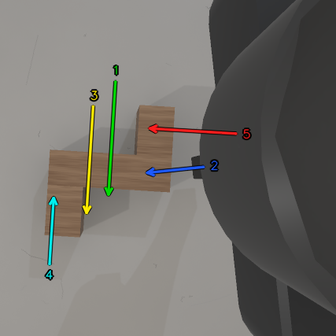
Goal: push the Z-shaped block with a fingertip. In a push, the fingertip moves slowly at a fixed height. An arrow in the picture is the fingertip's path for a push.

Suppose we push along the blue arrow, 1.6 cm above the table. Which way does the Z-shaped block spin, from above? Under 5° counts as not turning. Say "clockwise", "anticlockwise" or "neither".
neither
